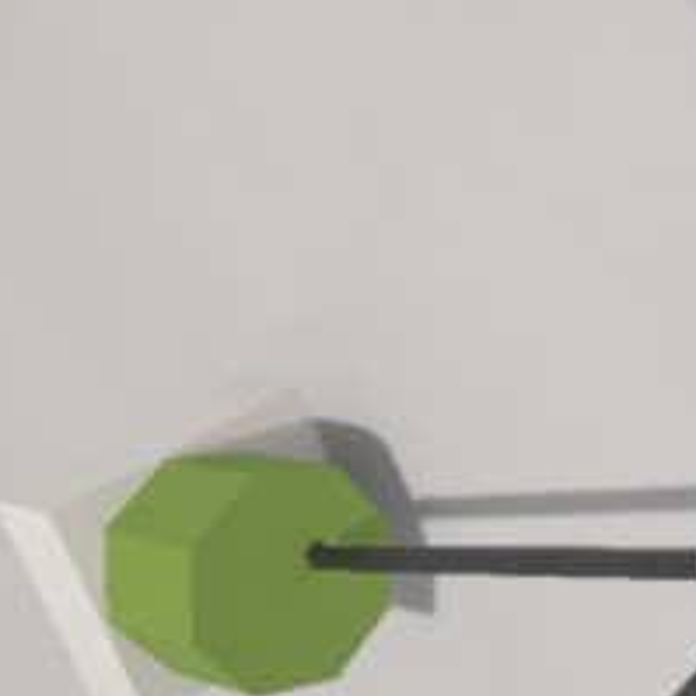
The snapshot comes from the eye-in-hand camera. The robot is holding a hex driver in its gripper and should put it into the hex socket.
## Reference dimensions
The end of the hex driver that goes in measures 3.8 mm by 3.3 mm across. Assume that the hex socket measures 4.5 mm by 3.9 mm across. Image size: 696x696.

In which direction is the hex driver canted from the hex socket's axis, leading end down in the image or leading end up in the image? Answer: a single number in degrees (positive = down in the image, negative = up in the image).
6
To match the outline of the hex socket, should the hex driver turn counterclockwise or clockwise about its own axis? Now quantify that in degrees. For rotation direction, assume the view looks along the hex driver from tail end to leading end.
Unclear from this view: somewhere between 18° clockwise and 18° counterclockwise. I'd look again from closer, or from another side.
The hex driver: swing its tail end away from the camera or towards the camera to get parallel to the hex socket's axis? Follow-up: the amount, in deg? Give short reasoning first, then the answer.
Leading end at (317, 558)
50 mm back along its center line: (537, 561)
If it were straight, that would be at (573, 616)
The difference has a component of 43.3 px towards the camera
At about 5.92 px/mm, that's 43.3 / 5.92 = 7.3 mm
Its tail end leans asin(7.3 / 50) = 8° that way, so its leading end points away from the camera
Answer: 8° away
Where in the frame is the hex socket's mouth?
(320, 554)
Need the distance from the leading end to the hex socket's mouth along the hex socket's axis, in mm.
2.4
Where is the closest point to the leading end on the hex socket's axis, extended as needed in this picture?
(331, 556)
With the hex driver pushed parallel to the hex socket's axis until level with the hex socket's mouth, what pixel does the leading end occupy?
(306, 555)
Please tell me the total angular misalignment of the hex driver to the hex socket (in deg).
11
